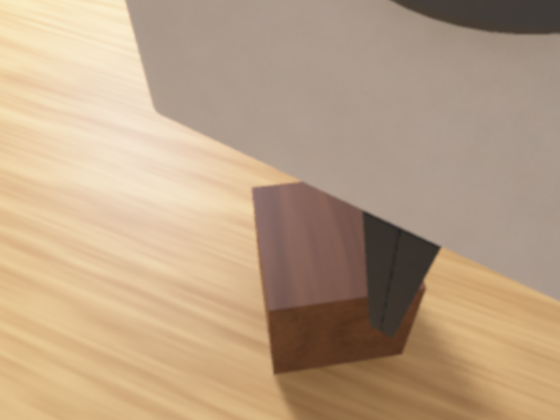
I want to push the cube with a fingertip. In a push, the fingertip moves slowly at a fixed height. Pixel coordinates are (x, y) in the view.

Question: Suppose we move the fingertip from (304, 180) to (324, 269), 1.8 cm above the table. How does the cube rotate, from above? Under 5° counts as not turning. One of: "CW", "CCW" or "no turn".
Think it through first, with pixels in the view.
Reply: In the view, it goes mostly down.
The center of mass is at (329, 274). Projected to the push's height, it's at (328, 287).
The push's line passes through the center of mass.
Pushing down, through the center of mass, slides it with almost no turn.
Answer: no turn
